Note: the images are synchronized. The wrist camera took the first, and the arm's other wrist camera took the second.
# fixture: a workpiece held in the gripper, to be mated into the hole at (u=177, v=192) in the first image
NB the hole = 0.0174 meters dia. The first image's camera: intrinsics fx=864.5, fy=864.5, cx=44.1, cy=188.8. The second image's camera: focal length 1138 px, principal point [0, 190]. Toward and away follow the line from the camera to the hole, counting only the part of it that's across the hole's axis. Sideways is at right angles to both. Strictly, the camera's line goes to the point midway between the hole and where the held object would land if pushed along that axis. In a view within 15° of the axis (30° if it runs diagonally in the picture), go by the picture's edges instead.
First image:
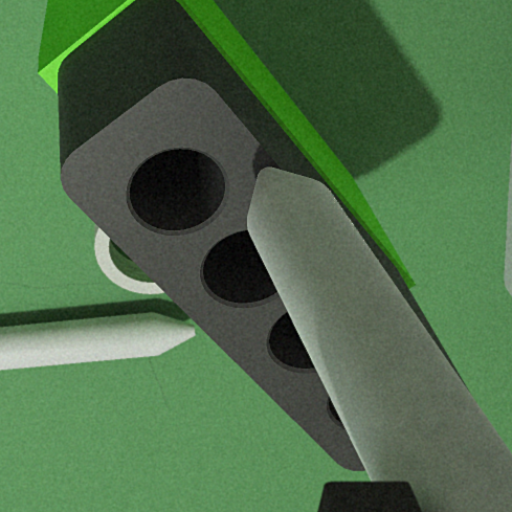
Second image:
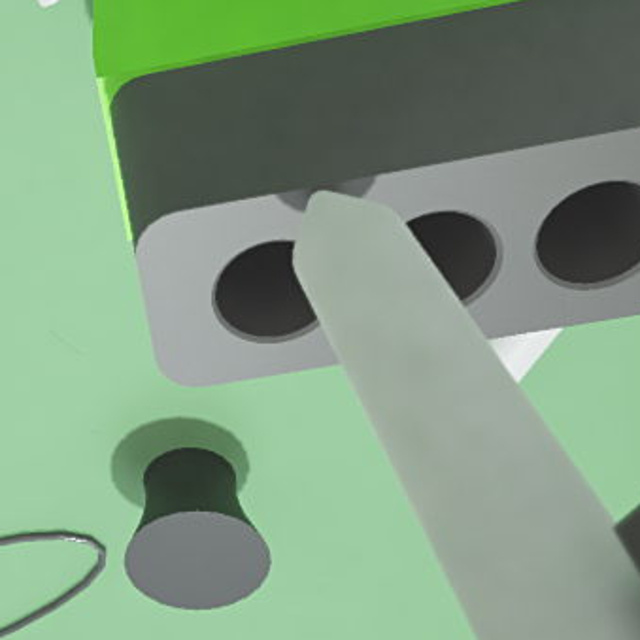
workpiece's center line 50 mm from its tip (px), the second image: [461, 437]
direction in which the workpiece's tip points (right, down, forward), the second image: [-0.03, -0.46, 0.89]
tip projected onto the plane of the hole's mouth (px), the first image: [267, 175]
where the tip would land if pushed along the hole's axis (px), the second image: [321, 201]
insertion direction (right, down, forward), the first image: [0.00, -0.51, 0.86]
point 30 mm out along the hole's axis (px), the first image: [203, 294]
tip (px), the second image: [321, 202]
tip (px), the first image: [267, 175]

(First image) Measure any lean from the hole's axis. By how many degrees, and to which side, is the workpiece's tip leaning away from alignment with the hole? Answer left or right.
3.8 degrees, left

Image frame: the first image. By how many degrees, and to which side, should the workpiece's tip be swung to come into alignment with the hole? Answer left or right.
3.8 degrees, right
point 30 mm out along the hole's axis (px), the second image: [326, 436]
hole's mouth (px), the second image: [275, 293]
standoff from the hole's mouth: 0.3 mm
